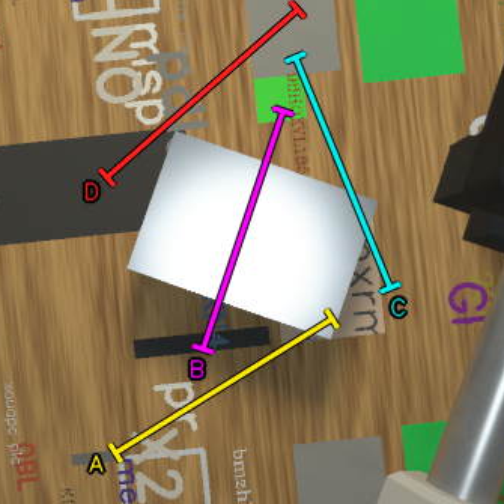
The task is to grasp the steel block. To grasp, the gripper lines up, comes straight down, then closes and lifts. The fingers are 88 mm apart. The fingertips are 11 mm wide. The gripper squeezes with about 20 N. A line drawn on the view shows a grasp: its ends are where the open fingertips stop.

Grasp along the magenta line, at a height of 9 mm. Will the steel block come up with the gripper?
Yes.
